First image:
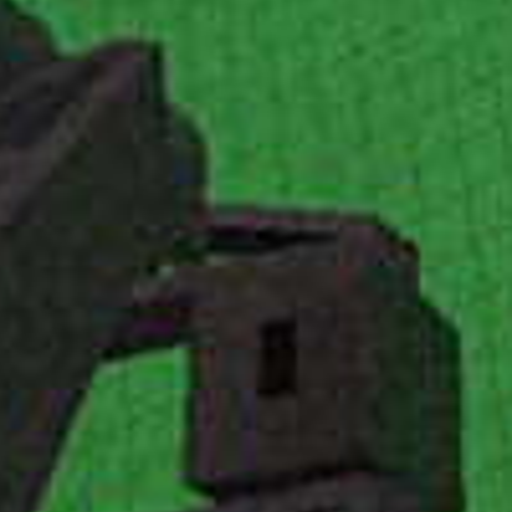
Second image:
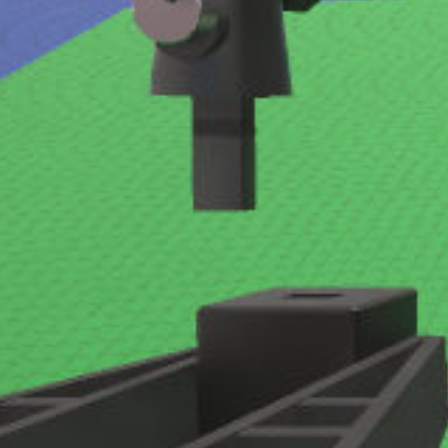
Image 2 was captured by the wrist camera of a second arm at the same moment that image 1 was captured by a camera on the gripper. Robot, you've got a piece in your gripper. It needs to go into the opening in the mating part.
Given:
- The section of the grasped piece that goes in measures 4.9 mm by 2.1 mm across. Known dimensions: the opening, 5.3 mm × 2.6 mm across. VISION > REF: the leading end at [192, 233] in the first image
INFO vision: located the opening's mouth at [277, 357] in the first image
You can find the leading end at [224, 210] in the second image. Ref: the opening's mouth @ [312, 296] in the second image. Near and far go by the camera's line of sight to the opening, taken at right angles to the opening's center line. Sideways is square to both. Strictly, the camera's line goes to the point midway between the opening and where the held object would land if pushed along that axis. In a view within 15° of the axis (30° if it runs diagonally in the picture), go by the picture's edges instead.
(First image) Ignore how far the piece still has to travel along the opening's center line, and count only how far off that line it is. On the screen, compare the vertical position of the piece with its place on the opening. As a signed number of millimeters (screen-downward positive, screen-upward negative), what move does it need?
+6.0 mm
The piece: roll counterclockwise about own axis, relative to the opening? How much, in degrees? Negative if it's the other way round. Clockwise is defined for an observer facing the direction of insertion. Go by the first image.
+2.2
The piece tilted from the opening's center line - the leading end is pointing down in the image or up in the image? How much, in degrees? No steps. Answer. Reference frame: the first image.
up, 2.0°
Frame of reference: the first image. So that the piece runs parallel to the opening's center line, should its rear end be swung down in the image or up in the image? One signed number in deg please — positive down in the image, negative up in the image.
-2.0
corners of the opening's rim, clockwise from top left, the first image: [259, 322], [297, 315], [295, 393], [257, 401]
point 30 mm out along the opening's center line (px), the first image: [100, 228]
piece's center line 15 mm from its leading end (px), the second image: [222, 53]
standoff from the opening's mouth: 0.88 cm
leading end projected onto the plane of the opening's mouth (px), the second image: [226, 301]
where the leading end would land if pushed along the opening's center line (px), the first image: [238, 270]
